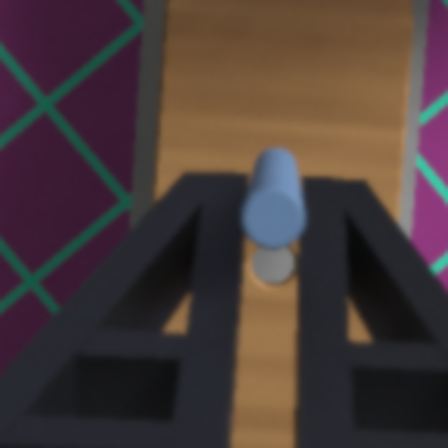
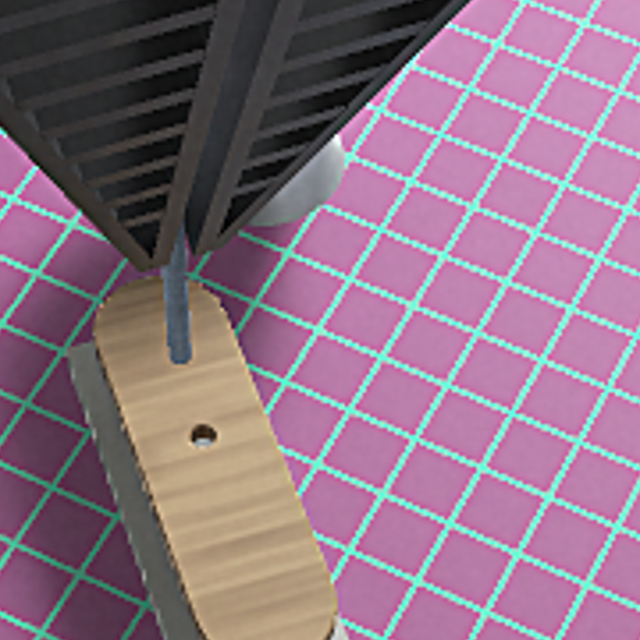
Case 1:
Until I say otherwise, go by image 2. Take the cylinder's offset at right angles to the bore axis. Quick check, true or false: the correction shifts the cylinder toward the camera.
True
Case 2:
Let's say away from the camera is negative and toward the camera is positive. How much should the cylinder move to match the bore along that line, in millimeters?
+9.4 mm
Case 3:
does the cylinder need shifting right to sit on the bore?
yes
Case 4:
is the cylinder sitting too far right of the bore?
no
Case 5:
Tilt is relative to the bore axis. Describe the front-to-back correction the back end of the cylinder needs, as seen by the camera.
Leaning away from the camera
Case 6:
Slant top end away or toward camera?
away
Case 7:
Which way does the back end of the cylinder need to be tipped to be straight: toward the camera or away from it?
The back end needs to be tipped away from the camera.
